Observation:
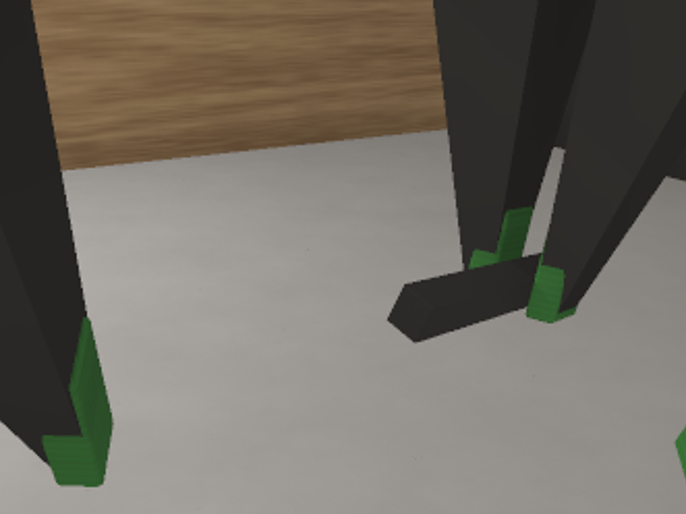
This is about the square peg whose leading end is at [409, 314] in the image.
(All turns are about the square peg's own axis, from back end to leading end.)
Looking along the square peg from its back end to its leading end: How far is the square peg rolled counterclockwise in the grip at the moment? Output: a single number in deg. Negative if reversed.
20
